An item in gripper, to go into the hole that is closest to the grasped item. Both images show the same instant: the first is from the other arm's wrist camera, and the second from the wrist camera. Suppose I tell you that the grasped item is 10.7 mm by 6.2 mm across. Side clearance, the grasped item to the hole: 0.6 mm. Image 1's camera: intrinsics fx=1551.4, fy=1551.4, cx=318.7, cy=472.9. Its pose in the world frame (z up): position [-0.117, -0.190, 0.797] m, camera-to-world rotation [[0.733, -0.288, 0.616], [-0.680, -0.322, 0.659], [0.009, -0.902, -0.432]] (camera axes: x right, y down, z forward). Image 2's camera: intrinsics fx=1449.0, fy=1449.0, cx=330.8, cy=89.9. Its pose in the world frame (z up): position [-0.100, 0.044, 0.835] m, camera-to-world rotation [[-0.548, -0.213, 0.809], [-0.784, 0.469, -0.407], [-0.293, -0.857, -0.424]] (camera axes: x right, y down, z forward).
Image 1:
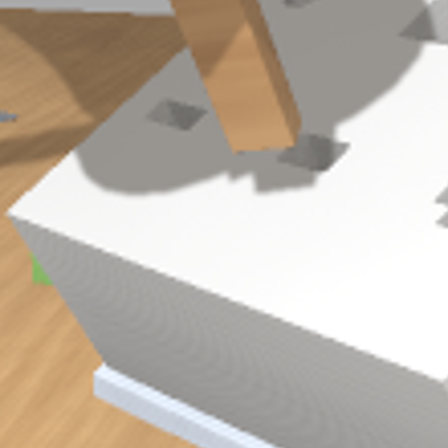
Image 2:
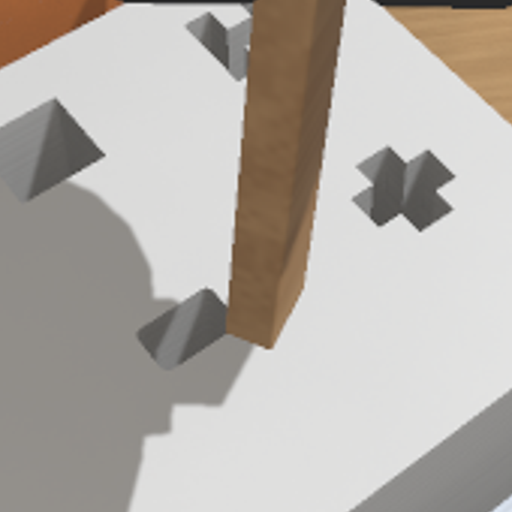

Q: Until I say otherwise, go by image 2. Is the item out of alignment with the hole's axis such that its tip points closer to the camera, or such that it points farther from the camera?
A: Closer
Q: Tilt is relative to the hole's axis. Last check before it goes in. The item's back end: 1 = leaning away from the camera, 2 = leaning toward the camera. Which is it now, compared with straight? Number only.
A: 1
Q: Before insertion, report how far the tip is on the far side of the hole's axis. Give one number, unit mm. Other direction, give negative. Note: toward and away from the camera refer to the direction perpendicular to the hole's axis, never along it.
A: -5
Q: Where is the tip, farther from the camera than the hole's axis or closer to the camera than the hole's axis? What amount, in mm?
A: Closer, 5 mm
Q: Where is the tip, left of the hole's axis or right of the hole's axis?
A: Right
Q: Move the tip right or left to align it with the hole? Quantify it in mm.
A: Left, 10 mm
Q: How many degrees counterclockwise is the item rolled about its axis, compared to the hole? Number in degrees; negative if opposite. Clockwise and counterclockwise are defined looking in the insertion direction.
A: 29.9
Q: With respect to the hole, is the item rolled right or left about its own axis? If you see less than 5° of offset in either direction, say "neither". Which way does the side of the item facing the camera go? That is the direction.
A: Right
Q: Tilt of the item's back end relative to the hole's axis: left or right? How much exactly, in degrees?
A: Right, 5.1°
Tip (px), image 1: [267, 138]
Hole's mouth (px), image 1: [313, 152]
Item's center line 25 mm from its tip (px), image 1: [215, 4]
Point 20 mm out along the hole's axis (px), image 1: [266, 52]
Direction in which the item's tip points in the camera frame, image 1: [0.27, 0.60, 0.75]
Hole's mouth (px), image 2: [187, 328]
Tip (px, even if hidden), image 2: [265, 310]
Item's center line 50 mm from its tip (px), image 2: [300, 8]
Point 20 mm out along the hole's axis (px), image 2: [177, 242]
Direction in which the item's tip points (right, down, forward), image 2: [-0.10, 0.69, 0.72]
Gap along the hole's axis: 12 mm
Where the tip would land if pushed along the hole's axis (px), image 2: [266, 359]
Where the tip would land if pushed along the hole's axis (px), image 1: [296, 197]
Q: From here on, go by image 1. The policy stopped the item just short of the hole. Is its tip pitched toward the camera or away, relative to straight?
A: Its tip is pitched away from the camera.
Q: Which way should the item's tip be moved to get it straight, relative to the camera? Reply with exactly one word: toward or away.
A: toward
